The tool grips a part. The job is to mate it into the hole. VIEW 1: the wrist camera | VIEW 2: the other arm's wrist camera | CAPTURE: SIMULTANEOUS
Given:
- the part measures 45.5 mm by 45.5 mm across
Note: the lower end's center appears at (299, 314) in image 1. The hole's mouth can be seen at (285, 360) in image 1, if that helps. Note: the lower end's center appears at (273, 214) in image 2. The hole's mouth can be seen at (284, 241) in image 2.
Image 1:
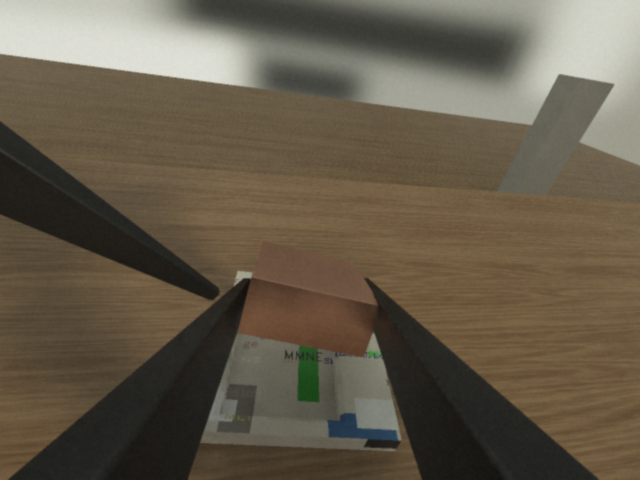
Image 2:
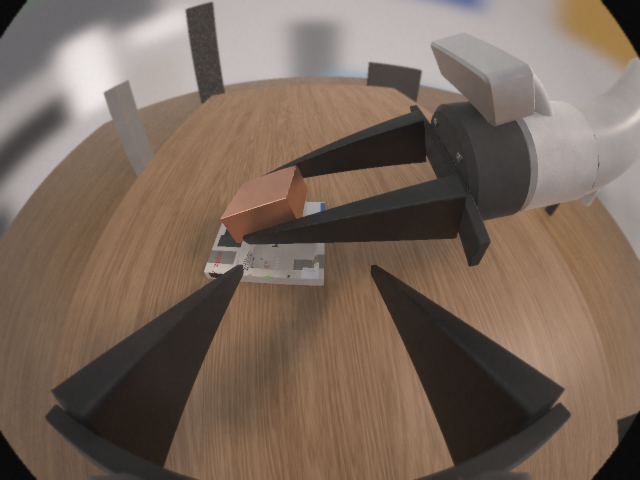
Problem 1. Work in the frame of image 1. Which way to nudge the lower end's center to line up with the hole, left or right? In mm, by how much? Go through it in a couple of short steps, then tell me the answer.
Lower end at (299, 314), hole at (285, 360)
Gap along the axis ≈ 25.3 mm
Pushed straight in, it lands at (292, 351)
Its miss has a component of 6.3 px right
Scale that way ≈ 2.2 px/mm
Offset = 6.3 / 2.2 = 2.9 mm
=> 2.9 mm left

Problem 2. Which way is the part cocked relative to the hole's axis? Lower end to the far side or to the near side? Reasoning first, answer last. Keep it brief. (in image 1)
If it were straight, the part would be seen about 42° from end-on
It's seen about 64° from end-on
Its back end leans 64 - 42 = 22° to the far side, so its lower end points to the near side
=> Near side

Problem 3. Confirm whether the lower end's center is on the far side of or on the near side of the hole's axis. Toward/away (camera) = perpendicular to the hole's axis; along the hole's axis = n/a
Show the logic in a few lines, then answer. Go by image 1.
Image 1: lower end at (299, 314), hole at (285, 360)
Image 2: lower end at (273, 214), hole at (284, 241)
Let g be the gap along the axis, d the offset away from image 1's camera, and s the offset to the right in image 1
s ≈ 2.9 mm
In image 1 it looks 18.5 mm out along the axis: 0.56 g + 0.83 d - 0.01 s = 18.5
In image 2 it looks -3.9 mm across the axis (right is positive): -0.94 d + 0.34 s = -3.9
Solving: g = 25.4 mm, d = 5.2 mm
=> Far side
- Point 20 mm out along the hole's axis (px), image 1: (289, 331)
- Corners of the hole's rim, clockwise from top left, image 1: (241, 315), (333, 323), (341, 418), (219, 411)
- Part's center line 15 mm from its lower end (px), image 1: (309, 281)
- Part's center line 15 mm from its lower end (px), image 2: (264, 196)
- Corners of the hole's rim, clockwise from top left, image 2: (260, 219), (316, 220), (313, 269), (247, 266)
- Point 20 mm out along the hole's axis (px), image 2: (281, 223)
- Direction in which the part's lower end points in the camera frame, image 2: [0.34, 0.73, 0.59]
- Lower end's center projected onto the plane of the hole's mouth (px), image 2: (278, 238)

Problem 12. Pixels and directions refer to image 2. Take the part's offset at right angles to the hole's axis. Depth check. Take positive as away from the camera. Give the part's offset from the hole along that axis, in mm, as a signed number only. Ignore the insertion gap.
+4.5

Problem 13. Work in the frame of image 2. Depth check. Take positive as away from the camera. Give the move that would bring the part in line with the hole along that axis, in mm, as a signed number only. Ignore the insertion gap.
-4.5
